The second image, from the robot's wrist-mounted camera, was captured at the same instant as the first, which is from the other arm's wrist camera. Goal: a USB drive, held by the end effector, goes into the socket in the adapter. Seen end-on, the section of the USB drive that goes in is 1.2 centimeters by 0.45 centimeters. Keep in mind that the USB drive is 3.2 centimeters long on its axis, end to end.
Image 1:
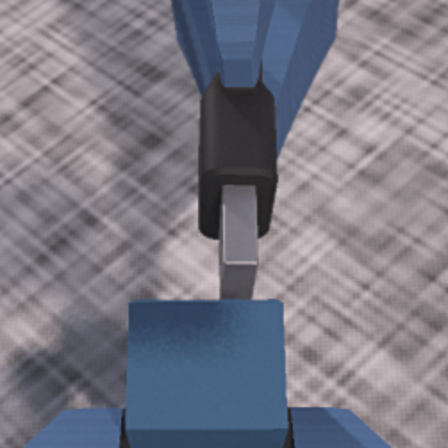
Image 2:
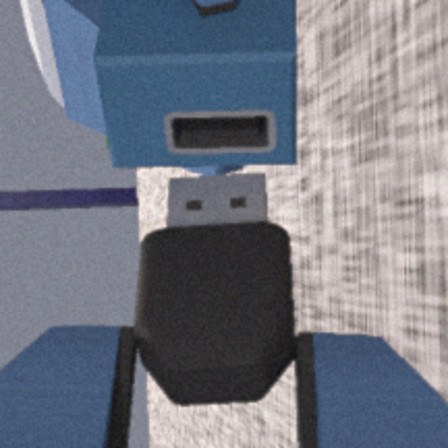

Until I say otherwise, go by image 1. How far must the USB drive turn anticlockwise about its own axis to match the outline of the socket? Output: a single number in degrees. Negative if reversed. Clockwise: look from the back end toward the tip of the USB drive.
-2
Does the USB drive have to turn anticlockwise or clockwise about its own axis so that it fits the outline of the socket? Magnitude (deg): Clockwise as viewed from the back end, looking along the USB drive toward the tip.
clockwise, 2°
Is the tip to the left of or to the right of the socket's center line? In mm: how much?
right, 2 mm
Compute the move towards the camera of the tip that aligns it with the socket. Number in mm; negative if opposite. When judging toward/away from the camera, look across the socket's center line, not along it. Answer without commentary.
0
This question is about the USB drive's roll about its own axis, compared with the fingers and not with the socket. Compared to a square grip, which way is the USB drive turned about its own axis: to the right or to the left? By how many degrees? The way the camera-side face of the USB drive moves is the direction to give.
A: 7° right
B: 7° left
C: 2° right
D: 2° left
A
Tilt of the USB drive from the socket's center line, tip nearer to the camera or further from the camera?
nearer
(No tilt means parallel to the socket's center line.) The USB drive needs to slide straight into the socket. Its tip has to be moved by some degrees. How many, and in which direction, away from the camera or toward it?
2 degrees, away from the camera.
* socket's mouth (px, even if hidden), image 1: (225, 347)
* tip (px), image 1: (238, 286)
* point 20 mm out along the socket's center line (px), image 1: (224, 214)
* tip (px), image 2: (218, 187)
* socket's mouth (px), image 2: (220, 132)
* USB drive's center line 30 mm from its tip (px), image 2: (215, 374)
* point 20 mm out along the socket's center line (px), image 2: (214, 238)
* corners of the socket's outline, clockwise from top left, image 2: (170, 117), (268, 115), (269, 146), (174, 148)
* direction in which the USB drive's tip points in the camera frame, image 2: [-0.01, -0.74, 0.68]
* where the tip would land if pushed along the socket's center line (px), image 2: (220, 143)
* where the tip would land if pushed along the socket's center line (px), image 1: (239, 347)
